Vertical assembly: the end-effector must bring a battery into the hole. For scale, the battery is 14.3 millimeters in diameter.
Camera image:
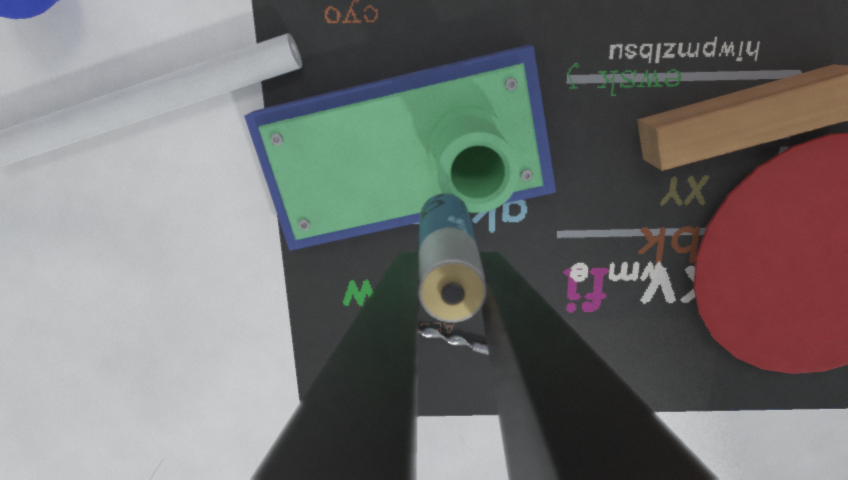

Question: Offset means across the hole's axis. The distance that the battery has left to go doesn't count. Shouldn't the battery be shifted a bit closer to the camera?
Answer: Yes

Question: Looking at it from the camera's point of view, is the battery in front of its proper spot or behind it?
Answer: behind
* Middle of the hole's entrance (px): (478, 173)
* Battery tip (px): (444, 216)
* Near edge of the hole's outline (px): (472, 146)
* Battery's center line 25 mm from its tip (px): (447, 248)
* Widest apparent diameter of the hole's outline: 55 px
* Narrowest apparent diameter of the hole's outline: 53 px
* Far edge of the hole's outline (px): (483, 199)
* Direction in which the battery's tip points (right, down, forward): [0.00, -0.35, 0.94]
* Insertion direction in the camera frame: [0.00, -0.35, 0.94]

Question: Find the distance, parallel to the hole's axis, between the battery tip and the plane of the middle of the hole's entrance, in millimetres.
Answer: Unclear when looking along the axis: about 0 to 7 mm. A side view would help.
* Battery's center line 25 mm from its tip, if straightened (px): (447, 248)
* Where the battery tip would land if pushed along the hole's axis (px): (444, 215)
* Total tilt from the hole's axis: 0°
